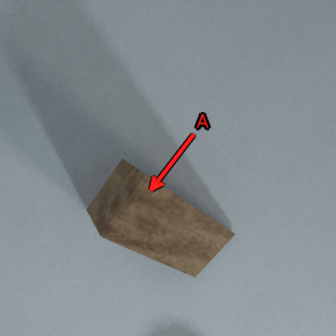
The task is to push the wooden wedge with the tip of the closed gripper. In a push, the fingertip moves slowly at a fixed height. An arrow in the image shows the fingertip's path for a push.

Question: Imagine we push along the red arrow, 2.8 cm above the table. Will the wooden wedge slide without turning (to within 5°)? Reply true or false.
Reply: false

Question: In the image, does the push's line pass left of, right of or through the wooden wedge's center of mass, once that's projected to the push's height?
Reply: Left of it

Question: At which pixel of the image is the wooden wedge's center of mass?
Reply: [152, 219]

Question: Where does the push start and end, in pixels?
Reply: From [192, 135] to [151, 188]
